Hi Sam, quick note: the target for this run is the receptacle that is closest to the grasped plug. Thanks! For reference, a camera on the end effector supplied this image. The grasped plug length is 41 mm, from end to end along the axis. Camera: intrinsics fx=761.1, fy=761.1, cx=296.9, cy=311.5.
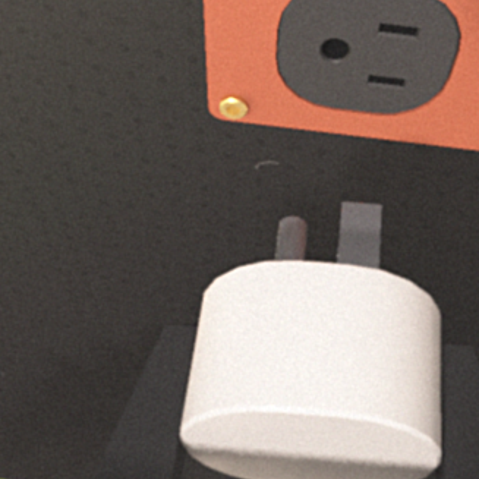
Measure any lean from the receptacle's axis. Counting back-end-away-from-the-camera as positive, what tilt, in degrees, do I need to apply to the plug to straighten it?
2 degrees
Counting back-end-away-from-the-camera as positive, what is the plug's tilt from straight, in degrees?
-2 degrees
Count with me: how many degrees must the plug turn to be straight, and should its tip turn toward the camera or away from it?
2 degrees, toward the camera.
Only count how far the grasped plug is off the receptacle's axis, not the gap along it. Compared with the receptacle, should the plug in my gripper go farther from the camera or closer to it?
It should go closer to the camera.
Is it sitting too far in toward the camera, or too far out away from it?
Too far out away from it
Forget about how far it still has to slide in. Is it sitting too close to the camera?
No
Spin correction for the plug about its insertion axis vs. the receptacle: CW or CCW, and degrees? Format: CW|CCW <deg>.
CW 4
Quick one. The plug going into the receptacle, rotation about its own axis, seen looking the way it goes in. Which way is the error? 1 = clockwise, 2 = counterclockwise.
2
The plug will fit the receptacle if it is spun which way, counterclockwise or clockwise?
clockwise
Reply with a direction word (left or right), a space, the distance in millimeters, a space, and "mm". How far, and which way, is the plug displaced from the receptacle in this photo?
left 4.3 mm
